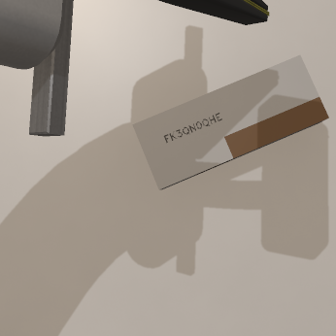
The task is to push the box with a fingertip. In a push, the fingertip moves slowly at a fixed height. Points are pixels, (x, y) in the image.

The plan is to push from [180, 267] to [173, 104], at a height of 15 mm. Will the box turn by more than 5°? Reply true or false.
true

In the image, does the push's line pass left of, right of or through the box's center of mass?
Left of it

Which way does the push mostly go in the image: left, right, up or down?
up
